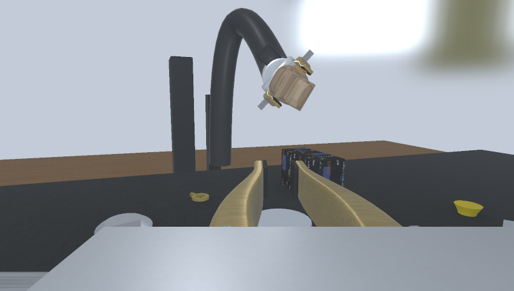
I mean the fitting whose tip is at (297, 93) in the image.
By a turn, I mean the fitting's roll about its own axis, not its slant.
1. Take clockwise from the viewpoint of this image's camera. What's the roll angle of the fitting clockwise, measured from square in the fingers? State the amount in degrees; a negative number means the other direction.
-14
